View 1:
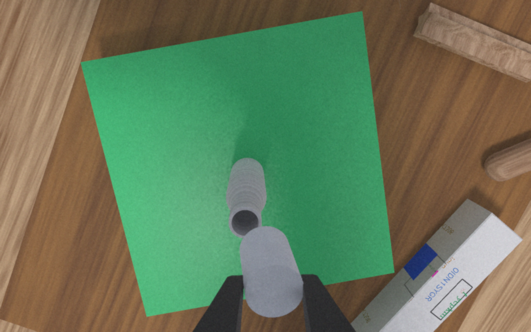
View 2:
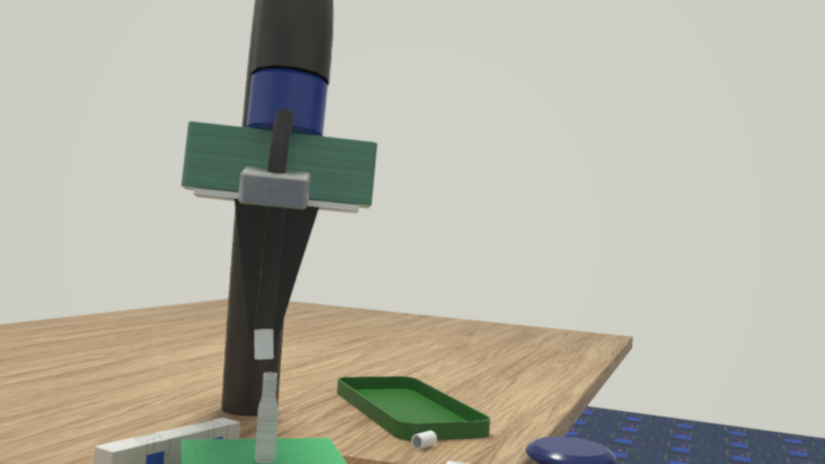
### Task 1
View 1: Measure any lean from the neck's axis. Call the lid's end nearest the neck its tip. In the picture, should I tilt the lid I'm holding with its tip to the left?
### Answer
No

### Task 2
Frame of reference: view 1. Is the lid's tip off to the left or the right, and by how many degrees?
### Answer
The left, 5°

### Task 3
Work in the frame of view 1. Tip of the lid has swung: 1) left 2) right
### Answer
1

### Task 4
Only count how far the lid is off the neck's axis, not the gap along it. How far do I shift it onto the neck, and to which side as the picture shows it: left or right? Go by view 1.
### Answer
5.9 mm to the left

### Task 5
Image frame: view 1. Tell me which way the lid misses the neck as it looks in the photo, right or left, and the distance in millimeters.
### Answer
Right, 5.9 millimeters

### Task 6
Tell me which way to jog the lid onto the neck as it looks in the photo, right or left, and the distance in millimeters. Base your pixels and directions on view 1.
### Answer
Left, 5.9 millimeters

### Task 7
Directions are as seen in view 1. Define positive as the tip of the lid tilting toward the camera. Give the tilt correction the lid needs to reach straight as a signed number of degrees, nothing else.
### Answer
-5

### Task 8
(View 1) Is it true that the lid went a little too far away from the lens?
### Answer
Yes
